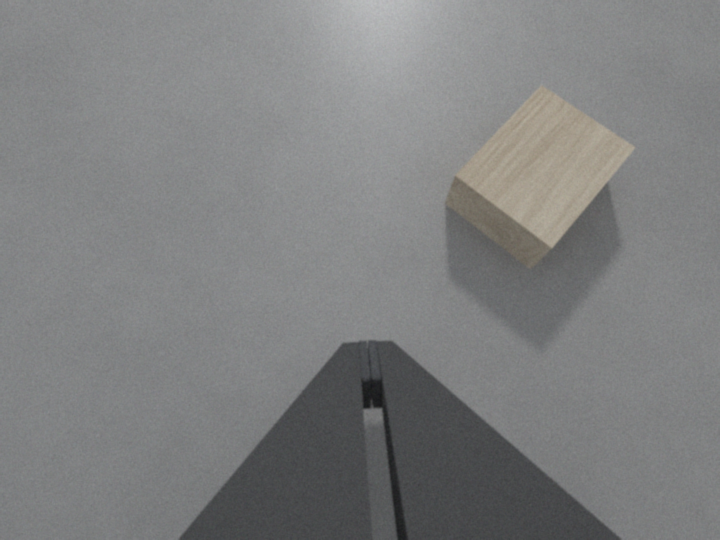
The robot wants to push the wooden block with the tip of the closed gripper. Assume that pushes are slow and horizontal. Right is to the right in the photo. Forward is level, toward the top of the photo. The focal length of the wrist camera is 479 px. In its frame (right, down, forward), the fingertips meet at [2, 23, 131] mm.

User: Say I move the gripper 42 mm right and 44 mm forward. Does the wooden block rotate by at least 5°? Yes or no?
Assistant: No

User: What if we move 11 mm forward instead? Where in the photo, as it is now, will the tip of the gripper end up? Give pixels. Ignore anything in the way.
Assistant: [367, 315]

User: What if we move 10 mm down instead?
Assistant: [367, 359]

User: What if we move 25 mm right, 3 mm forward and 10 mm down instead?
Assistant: [452, 348]

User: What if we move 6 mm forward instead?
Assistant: [367, 330]
